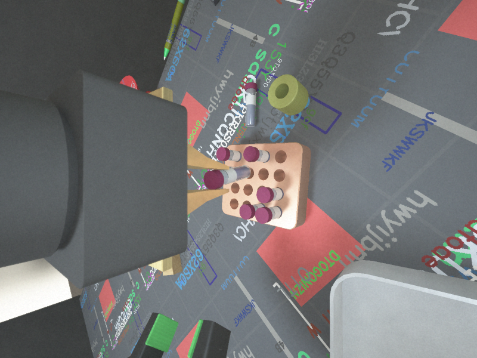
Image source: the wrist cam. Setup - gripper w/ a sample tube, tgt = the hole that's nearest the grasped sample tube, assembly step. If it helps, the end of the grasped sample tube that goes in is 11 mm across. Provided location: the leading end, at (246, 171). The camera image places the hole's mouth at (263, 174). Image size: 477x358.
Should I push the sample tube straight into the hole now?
Not yet. Swing the sample tube's back end 10° up in the image and 5° away from the camera, pivoting on its leading end. Shift the sample tube 0.001 m down in the image and 0.001 m away from the camera. Then push it straight in.
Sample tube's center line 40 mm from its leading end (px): (215, 179)
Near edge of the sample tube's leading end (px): (251, 171)
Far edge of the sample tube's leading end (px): (241, 171)
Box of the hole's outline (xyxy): [258, 168, 268, 180]
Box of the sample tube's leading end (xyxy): [241, 165, 251, 177]
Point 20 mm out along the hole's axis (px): (251, 173)
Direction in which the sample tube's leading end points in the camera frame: [0.55, -0.16, 0.82]
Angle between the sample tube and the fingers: 10°
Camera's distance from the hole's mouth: 20.0 cm
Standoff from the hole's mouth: 0.029 m
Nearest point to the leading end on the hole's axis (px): (245, 173)
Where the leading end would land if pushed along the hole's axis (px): (264, 172)
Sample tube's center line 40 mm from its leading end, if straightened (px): (211, 169)
